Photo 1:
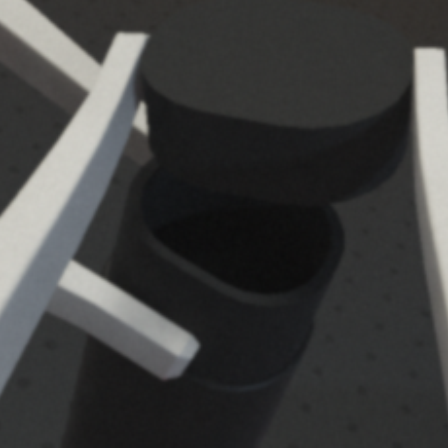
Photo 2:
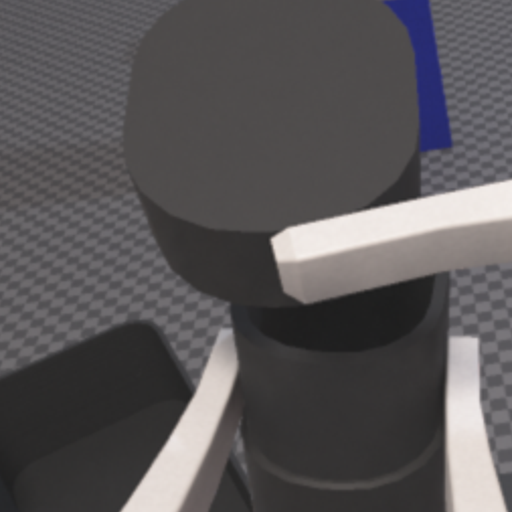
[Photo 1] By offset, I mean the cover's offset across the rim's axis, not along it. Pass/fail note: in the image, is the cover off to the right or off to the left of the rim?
Off to the right

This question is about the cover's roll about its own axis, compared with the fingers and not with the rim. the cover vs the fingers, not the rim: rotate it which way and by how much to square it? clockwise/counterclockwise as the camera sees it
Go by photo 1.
counterclockwise, 13°

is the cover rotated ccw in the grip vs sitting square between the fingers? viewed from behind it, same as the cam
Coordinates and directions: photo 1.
no

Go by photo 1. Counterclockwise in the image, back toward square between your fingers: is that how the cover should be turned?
Yes

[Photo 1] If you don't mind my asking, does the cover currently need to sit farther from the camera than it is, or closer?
closer

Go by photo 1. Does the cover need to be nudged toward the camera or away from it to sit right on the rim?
Toward it

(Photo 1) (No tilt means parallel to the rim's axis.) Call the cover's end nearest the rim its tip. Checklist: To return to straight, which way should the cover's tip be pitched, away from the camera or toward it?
The tip should be pitched 4° away from the camera.

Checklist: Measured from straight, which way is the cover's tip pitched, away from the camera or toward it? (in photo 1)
The tip is pitched 4° toward the camera.

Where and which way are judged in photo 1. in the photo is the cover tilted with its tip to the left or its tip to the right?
right

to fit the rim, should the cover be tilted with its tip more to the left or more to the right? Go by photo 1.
left

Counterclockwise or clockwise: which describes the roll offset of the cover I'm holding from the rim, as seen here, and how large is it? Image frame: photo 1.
Counterclockwise, 10°.

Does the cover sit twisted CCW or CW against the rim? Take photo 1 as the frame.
It sits twisted 10° CCW.
